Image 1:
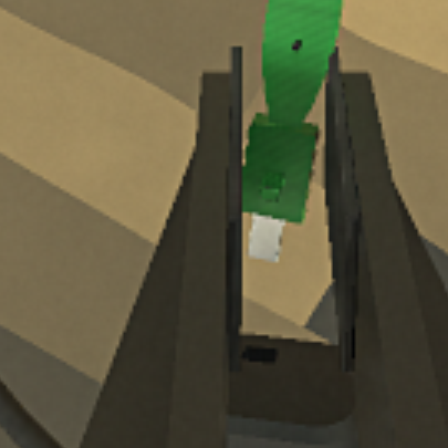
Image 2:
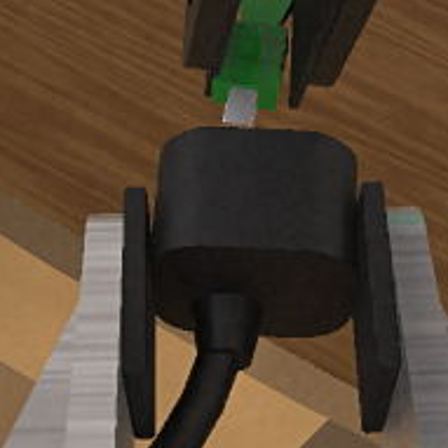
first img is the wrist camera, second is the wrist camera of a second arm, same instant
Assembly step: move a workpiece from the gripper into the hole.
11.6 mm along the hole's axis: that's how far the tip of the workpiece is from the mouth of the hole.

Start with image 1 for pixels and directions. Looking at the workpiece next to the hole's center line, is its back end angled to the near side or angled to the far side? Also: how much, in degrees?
Far side, 4°
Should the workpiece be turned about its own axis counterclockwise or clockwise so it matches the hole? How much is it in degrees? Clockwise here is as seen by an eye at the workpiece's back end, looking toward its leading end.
Hard to tell from this view: somewhere between 4° clockwise and 26° counterclockwise. I'd look again from closer, or from another side.
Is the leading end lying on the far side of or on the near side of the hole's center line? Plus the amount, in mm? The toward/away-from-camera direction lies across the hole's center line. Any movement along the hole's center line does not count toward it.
Far side, 3.4 mm
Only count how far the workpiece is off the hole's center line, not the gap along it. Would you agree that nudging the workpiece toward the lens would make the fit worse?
No
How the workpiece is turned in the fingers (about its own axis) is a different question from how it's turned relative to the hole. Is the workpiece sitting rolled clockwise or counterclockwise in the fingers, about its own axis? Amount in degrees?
Unclear from this view: probably between 23° clockwise and 7° counterclockwise. I'd look again from closer, or from another side.
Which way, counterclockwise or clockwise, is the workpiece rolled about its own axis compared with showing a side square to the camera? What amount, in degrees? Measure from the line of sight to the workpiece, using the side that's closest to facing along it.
Unclear from this view: probably between 33° clockwise and 10° counterclockwise. A closer look or another angle would help.
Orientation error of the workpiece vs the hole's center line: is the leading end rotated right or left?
Left
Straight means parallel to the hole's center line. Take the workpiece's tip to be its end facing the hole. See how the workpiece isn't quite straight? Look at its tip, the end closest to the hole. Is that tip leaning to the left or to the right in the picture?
Left
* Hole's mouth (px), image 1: (259, 354)
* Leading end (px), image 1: (263, 254)
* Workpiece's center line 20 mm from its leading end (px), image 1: (289, 100)
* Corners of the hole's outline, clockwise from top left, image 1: (244, 345), (279, 349), (275, 364), (240, 359)
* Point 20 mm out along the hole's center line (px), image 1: (263, 206)
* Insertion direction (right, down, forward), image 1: [-0.02, 0.96, 0.29]
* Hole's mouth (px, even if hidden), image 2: (235, 191)
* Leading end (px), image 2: (236, 129)
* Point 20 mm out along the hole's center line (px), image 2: (243, 58)
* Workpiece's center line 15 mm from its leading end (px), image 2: (256, 45)
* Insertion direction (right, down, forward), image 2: [-0.05, 0.88, -0.47]
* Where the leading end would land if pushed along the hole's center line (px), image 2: (231, 208)
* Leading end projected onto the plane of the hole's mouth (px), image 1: (261, 338)
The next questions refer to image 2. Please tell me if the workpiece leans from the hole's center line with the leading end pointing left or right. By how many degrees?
Left, 7°
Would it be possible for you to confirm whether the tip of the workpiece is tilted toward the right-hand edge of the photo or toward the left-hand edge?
It is tilted toward the left-hand edge.
